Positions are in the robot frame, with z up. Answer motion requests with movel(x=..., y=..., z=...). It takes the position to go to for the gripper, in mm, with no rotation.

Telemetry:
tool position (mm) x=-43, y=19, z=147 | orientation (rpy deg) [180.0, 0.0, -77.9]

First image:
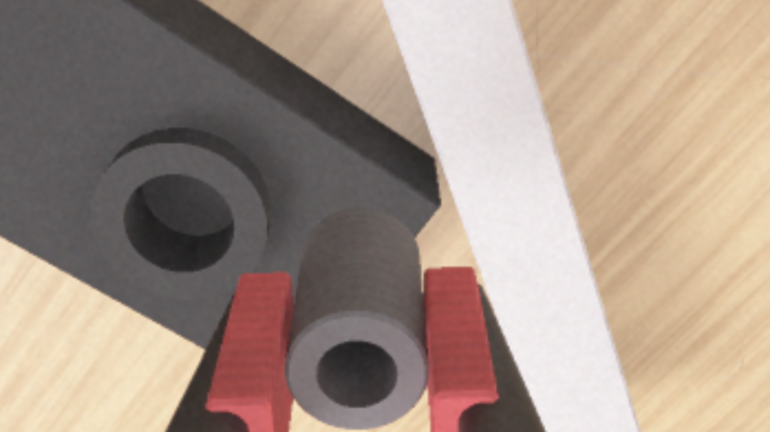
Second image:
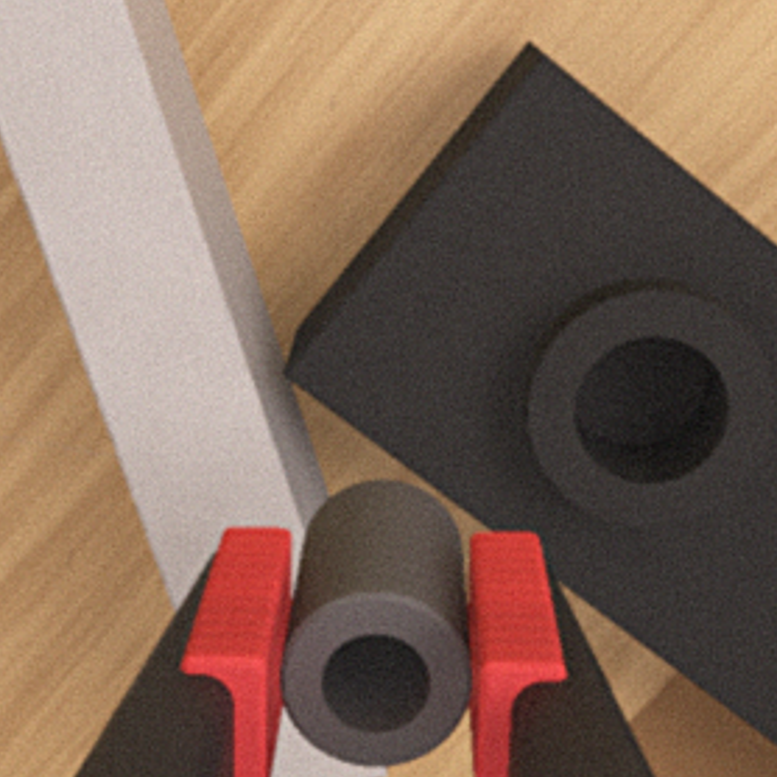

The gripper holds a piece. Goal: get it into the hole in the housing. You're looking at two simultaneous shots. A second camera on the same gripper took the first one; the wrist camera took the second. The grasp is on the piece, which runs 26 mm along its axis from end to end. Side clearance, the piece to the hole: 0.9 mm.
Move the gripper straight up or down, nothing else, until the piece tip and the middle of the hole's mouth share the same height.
movel(x=-43, y=19, z=120)
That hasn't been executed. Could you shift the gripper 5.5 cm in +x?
movel(x=12, y=19, z=147)
